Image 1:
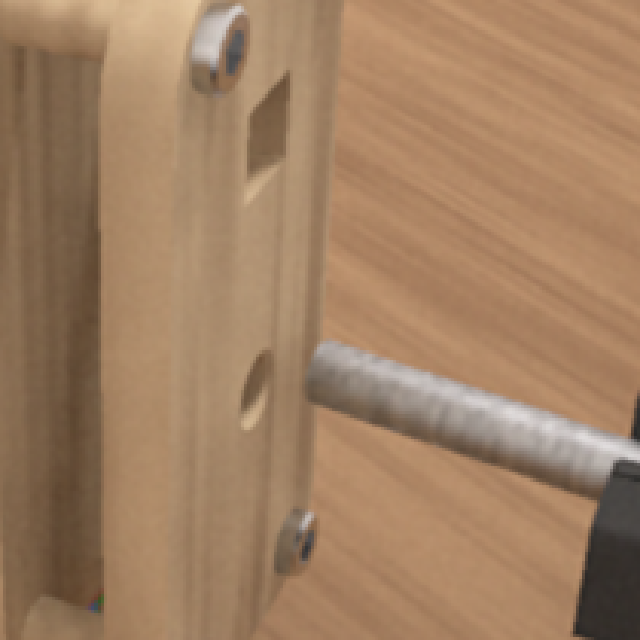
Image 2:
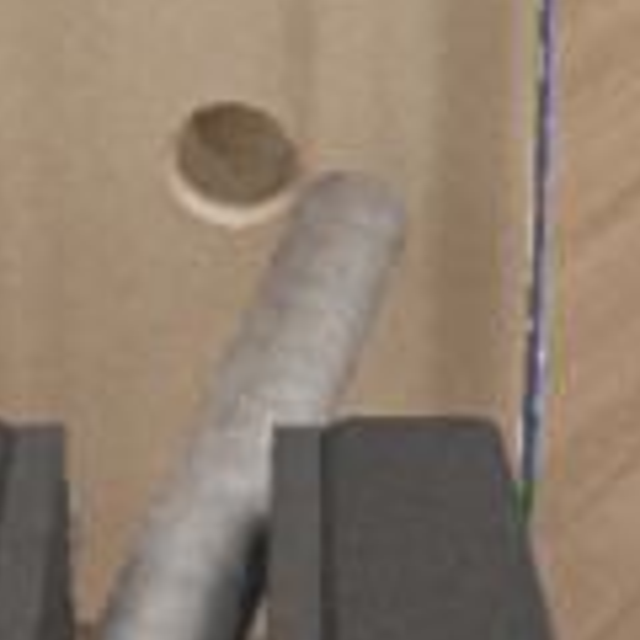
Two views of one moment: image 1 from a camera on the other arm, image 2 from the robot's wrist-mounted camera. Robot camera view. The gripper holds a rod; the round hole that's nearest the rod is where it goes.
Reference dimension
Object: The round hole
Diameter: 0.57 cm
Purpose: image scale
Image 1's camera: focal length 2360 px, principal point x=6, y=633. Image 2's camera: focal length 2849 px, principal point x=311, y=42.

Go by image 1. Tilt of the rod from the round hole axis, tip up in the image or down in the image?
Up

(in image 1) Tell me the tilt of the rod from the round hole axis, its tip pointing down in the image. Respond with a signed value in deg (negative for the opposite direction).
-3.5

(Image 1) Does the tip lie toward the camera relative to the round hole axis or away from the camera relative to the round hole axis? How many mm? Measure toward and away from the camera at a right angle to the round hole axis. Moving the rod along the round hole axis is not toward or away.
Away, 5 mm

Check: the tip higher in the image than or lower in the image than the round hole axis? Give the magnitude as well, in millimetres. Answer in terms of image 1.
Higher, 3 mm

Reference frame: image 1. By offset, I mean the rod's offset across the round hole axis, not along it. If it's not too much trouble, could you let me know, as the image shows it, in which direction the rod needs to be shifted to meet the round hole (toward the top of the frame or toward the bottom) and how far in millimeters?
Toward the bottom of the frame, 3 mm

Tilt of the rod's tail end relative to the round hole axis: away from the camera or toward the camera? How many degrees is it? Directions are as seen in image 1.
Toward, 5.6°
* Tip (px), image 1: x=319, y=371
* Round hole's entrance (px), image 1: x=256, y=389
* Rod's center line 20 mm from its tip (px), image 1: x=546, y=447
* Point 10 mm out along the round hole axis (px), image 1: x=373, y=421
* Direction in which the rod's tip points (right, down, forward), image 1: [-0.82, -0.35, 0.46]
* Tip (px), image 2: x=351, y=221
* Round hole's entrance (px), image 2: x=232, y=164
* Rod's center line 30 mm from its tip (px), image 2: x=187, y=595
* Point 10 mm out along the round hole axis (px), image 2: x=203, y=268
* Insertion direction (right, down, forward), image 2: [0.10, -0.43, 0.90]
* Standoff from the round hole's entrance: 3 mm
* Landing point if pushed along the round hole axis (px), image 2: x=357, y=190
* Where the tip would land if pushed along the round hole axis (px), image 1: x=285, y=362

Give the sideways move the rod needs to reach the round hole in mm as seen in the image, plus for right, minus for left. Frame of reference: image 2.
-6 mm

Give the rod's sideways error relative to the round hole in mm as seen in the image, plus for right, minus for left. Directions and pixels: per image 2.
+6 mm
